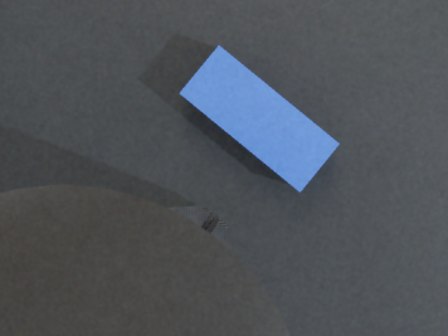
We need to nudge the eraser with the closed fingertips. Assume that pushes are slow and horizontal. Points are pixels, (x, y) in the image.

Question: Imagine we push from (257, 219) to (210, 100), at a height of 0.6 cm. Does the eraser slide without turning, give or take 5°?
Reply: No
